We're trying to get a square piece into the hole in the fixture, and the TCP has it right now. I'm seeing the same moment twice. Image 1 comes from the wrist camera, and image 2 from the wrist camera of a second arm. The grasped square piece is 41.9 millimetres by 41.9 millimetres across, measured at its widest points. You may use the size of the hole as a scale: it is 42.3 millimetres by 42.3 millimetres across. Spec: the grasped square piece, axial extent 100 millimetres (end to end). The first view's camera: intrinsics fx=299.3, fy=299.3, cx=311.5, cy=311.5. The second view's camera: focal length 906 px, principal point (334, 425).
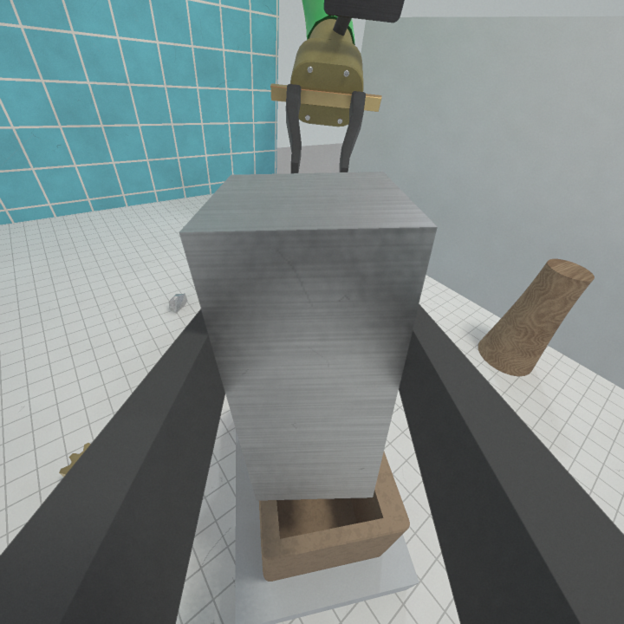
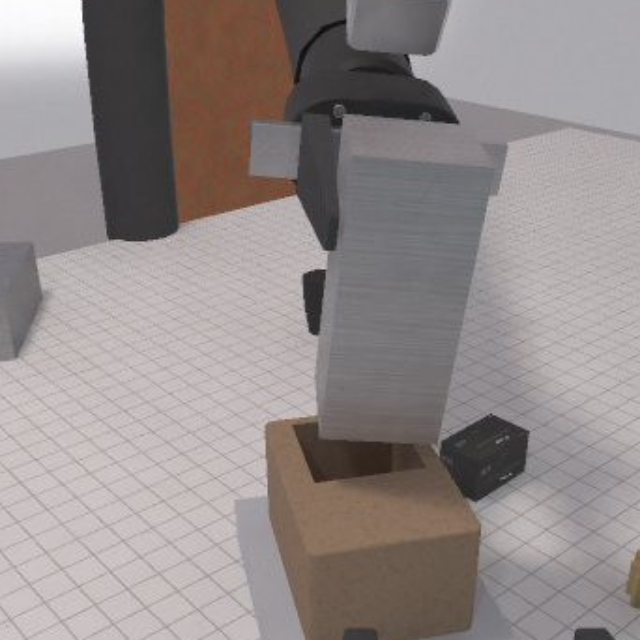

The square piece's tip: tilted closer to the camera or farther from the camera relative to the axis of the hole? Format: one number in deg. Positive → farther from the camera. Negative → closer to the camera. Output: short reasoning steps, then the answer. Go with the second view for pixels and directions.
If it were straight, the square piece would be seen about 60° from end-on
It's seen about 57° from end-on
Its tail end leans 60 - 57 = 3° closer to the camera, so its tip points farther from the camera
Answer: 3
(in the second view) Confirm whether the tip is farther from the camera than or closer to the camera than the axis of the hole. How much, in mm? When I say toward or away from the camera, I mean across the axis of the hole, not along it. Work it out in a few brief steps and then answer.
The second view: tip at (373, 408), hole at (356, 445)
The first view: tip at (313, 443), hole at (322, 472)
Let g be the gap along the axis, d the offset away from the second view's camera, and s the offset to the right in the second view
s ≈ 6.1 mm
In the second view it looks 13.6 mm out along the axis: 0.85 g + 0.53 d - 0.01 s = 13.6
In the first view it looks 8.7 mm out along the axis: 0.38 g - 0.9 d - 0.2 s = 8.7
Solving: g = 18.2 mm, d = -3.4 mm
Answer: closer, 3.4 mm
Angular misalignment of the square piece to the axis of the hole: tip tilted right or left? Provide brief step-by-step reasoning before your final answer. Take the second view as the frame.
Tip at (373, 408)
50 mm back along its center line: (392, 286)
If it were straight, that would be at (375, 281)
The difference has a component of 16.4 px right
At about 2.94 px/mm, that's 16.4 / 2.94 = 5.6 mm
Its tail end leans asin(5.6 / 50) = 6° that way, so its tip points left
Answer: left
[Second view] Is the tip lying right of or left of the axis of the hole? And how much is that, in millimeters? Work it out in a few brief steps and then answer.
Tip at (373, 408), hole at (356, 445)
Gap along the axis ≈ 18.1 mm
Pushed straight in, it lands at (372, 450)
Its miss has a component of 15.9 px right
Scale that way ≈ 2.62 px/mm
Offset = 15.9 / 2.62 = 6.1 mm
Answer: right, 6.1 mm
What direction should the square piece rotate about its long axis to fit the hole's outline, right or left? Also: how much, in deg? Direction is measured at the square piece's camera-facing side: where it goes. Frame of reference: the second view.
right, 10°
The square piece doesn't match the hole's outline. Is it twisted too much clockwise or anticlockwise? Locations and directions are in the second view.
clockwise
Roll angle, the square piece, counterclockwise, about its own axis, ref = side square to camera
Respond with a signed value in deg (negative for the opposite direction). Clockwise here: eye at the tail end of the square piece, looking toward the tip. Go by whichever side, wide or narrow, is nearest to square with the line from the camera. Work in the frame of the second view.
10
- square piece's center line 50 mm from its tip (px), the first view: (311, 357)
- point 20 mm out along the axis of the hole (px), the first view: (328, 451)
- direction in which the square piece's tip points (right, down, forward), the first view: [0.01, 0.81, 0.59]
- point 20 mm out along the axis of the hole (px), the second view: (357, 399)
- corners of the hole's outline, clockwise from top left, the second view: (291, 424), (393, 412), (426, 467), (314, 483)
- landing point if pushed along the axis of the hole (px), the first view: (309, 462)
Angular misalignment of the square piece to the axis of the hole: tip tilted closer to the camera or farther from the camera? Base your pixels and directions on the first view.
closer
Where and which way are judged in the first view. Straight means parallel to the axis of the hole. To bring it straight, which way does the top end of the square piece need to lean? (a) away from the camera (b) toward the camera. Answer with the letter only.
b
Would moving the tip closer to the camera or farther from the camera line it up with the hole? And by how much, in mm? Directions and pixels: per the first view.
closer, 2.3 mm
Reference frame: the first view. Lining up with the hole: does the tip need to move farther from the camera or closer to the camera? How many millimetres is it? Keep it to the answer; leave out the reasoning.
closer, 2.3 mm
